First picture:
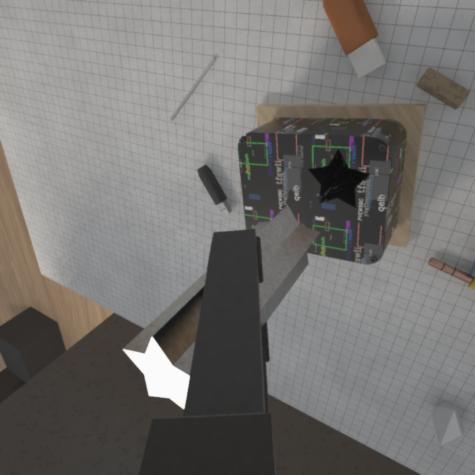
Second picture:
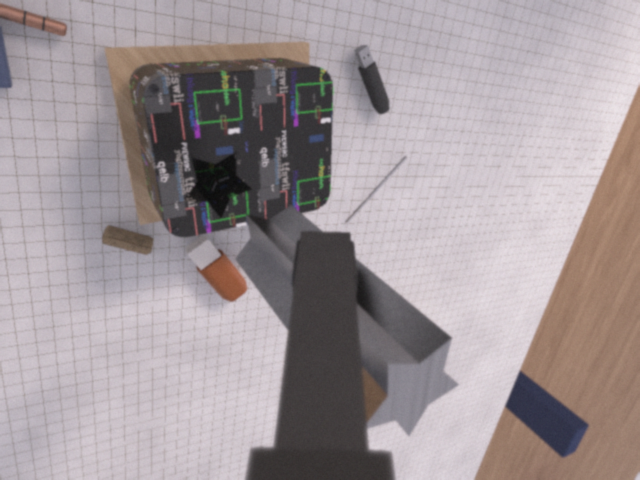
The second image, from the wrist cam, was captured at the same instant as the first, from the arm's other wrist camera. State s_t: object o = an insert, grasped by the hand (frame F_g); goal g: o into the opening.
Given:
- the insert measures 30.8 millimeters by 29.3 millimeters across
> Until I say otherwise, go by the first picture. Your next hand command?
It's lined up and straight, so push it straight in.
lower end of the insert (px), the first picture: (289, 236)
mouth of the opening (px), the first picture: (337, 181)
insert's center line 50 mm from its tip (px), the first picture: (234, 297)
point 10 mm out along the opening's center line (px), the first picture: (332, 187)
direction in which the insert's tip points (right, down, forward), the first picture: [0.51, -0.46, 0.73]
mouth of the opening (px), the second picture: (217, 184)
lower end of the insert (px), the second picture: (270, 239)
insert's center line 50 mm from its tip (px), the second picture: (332, 303)
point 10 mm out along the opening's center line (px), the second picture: (223, 190)
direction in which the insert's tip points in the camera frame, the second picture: [-0.47, -0.41, 0.78]
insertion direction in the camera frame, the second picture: [-0.47, -0.42, 0.77]
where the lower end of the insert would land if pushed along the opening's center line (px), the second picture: (217, 182)
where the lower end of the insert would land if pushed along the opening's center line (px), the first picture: (337, 183)
